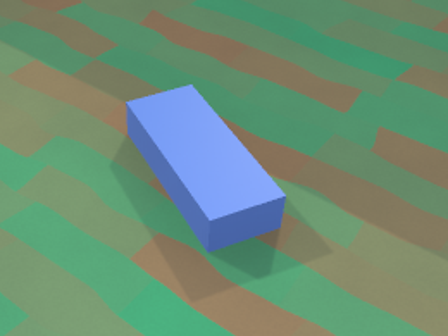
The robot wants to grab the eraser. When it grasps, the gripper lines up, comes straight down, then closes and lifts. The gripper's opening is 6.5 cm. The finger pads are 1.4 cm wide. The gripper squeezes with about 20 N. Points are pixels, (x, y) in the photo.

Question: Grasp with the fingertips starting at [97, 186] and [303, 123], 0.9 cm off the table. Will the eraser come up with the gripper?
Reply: Yes.
